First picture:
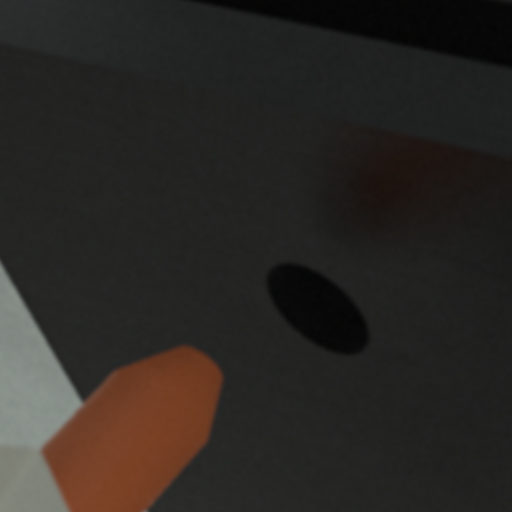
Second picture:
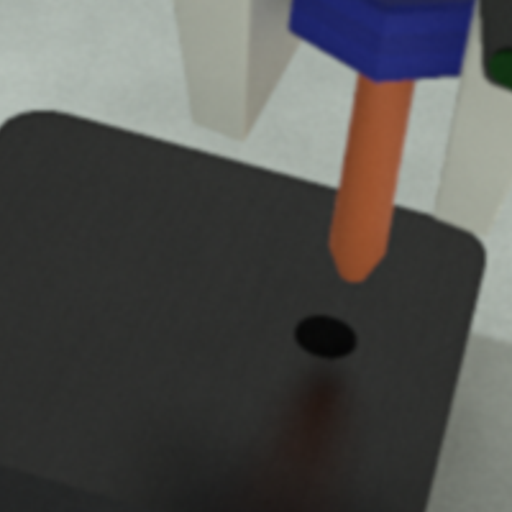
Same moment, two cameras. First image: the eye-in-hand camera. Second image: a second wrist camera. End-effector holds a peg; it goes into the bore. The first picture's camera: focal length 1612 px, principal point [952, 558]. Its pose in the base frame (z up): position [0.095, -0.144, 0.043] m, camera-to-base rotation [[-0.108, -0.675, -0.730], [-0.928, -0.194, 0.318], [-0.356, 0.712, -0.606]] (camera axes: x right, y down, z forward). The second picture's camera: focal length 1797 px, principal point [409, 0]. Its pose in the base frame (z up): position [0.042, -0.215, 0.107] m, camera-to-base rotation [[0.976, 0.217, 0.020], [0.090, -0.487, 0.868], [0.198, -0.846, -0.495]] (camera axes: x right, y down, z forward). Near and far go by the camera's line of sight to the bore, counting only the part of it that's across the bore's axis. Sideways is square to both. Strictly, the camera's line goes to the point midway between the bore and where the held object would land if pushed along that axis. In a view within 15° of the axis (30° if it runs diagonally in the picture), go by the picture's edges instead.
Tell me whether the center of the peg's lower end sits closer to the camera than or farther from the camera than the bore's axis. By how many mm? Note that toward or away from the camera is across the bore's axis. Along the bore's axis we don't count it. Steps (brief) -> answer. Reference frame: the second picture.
The second picture: tip at [352, 272], bore at [325, 336]
The first picture: tip at [199, 365], bore at [317, 310]
Let g be the gap along the axis, d the offset away from the second picture's camera, and s the offset to the right in the second picture
s ≈ 1.1 mm
In the second picture it looks 6.4 mm out along the axis: 0.76 g + 0.65 d = 6.4
In the first picture it looks -2.3 mm across the axis (right is positive): -0.65 d - 0.76 s = -2.3
Solving: g = 6.5 mm, d = 2.3 mm
Answer: Farther, 2.3 mm
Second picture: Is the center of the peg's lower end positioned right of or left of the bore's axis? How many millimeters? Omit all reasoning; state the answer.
Right, 1.1 mm
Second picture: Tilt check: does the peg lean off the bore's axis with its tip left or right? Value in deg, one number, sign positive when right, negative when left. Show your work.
Tip at [352, 272]
20 mm back along its center line: [383, 97]
If it were straight, that would be at [393, 100]
The difference has a component of 10.8 px left
At about 11.19 px/mm, that's 10.8 / 11.19 = 1.0 mm
Its back end leans asin(1.0 / 20) = 3° that way, so its tip points right
Answer: 3
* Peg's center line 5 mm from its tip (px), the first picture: [136, 433]
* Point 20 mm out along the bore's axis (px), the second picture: [364, 169]
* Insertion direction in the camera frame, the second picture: [-0.20, 0.85, 0.50]
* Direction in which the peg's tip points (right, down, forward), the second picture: [-0.15, 0.86, 0.49]
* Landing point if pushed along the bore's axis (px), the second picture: [340, 324]
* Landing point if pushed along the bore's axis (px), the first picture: [277, 287]
